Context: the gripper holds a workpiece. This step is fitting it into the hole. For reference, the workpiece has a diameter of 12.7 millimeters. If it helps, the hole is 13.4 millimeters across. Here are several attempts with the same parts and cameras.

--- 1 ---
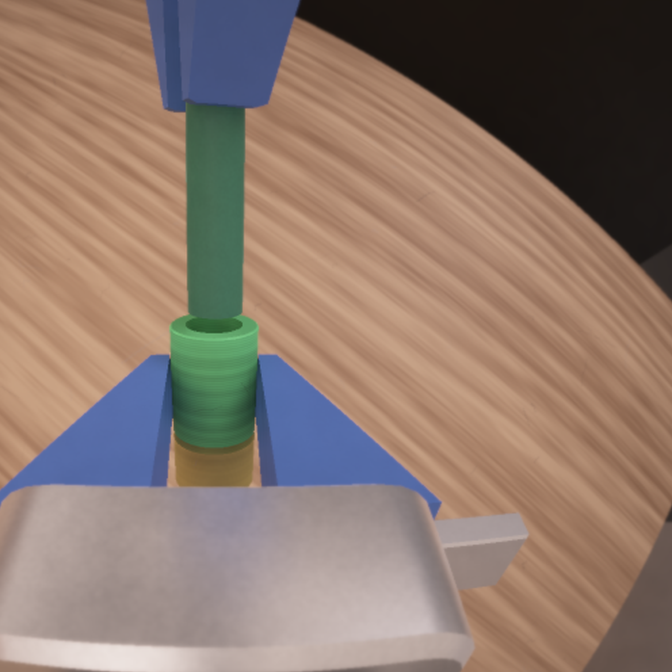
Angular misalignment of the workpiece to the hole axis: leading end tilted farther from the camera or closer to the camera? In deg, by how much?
0 deg
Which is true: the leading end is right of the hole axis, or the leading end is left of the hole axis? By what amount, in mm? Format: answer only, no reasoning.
right, 0.3 mm
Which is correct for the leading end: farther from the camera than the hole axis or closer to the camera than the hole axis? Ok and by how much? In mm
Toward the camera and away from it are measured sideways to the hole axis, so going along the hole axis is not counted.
0.0 mm
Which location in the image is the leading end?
(215, 310)
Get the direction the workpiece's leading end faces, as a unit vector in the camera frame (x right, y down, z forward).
[0.00, 0.90, 0.43]
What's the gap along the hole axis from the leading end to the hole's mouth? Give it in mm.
3.2 mm

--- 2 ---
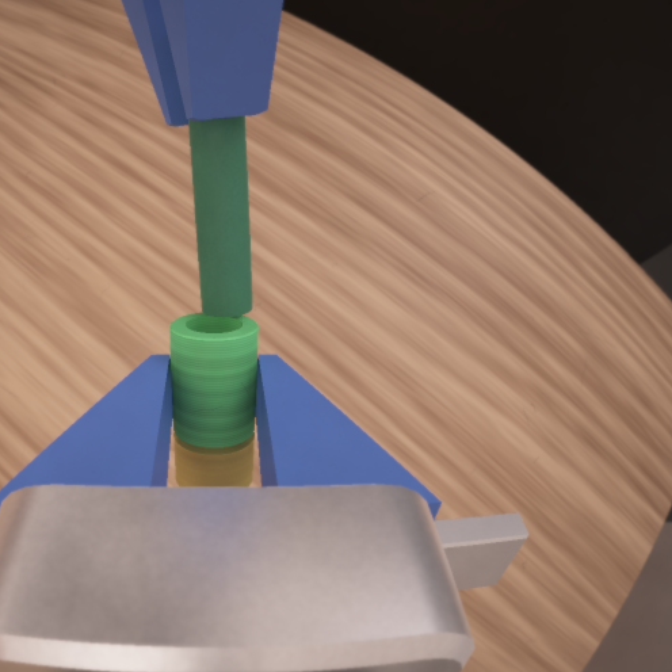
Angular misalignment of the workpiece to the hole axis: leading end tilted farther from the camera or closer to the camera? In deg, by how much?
farther, 4 deg
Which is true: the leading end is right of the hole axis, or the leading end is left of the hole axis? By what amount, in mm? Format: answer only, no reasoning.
right, 3.2 mm
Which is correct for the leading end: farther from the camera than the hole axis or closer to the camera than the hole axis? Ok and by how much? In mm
farther, 8.7 mm
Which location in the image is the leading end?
(227, 308)
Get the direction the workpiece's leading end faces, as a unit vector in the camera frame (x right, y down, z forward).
[0.06, 0.87, 0.49]
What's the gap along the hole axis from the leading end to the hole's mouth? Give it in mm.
1.4 mm

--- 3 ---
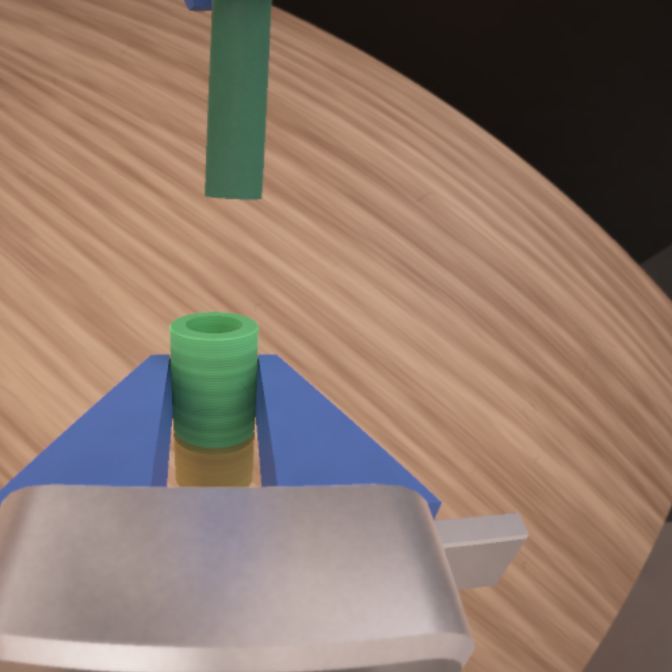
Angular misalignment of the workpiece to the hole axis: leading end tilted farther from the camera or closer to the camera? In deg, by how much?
farther, 1 deg
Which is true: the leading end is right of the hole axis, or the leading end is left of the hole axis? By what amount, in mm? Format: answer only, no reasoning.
right, 4.2 mm
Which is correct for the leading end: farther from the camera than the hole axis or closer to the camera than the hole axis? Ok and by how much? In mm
farther, 1.4 mm
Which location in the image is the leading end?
(233, 196)
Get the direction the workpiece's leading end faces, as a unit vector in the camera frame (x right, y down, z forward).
[-0.04, 0.90, 0.44]
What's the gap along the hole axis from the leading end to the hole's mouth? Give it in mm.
29.3 mm
